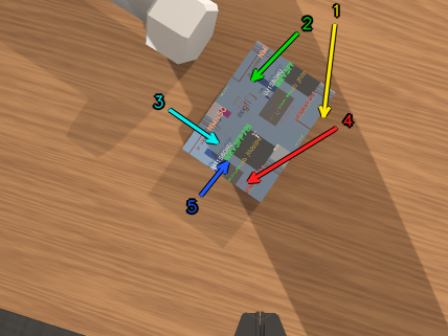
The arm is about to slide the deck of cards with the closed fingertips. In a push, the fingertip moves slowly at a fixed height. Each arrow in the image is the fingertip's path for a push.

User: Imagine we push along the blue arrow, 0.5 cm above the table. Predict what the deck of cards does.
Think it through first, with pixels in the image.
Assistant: The push goes from [201, 194] to [226, 163].
In the image, it goes mostly up.
The center of mass is at [258, 123].
The push's line passes through the center of mass.
Pushing up, through the center of mass, slides it with almost no turn.
Answer: It slides along with almost no turn.
